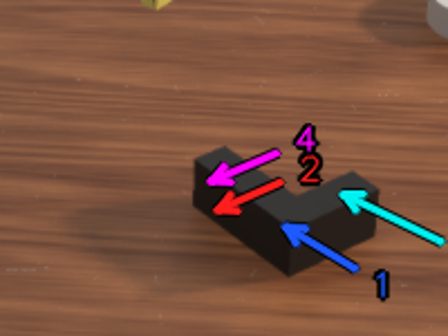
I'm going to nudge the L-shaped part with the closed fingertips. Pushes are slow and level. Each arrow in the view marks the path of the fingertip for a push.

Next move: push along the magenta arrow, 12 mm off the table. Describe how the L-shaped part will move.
It slides, and turns counterclockwise by about 20° (seen from above).

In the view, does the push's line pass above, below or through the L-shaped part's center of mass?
Above it

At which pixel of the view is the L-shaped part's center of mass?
(282, 212)

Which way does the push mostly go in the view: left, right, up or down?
left
